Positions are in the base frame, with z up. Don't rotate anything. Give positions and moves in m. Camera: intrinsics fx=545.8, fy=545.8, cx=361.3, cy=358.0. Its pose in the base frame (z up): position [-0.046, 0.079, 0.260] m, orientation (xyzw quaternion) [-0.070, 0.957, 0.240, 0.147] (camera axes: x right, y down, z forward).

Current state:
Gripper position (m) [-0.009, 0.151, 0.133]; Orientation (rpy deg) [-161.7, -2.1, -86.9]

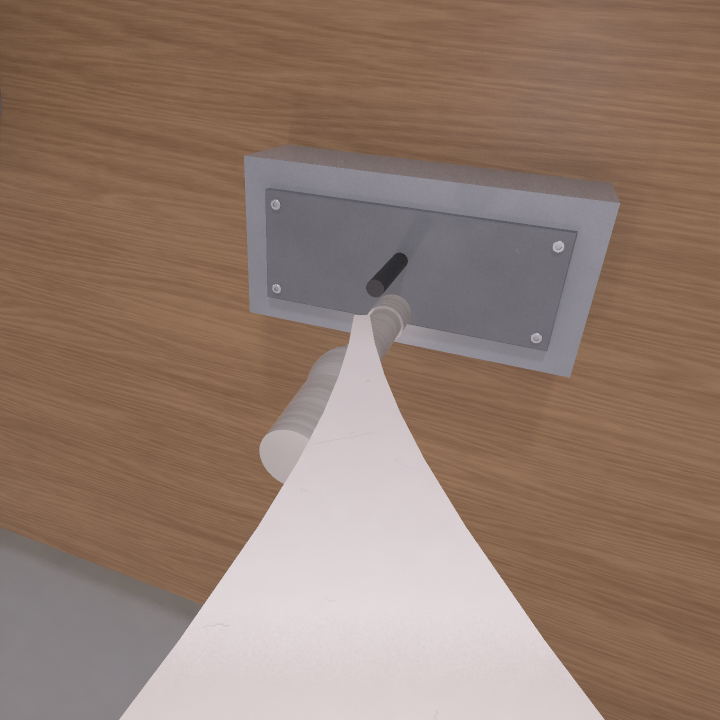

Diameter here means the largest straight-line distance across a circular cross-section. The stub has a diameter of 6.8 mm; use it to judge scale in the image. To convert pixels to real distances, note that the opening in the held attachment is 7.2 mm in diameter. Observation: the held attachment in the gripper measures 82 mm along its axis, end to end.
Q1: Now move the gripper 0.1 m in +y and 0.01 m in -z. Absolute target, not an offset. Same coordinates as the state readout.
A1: [-0.009, 0.251, 0.123]
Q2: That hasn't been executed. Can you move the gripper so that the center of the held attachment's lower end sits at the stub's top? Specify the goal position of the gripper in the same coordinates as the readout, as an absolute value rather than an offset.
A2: [0.002, 0.150, 0.118]
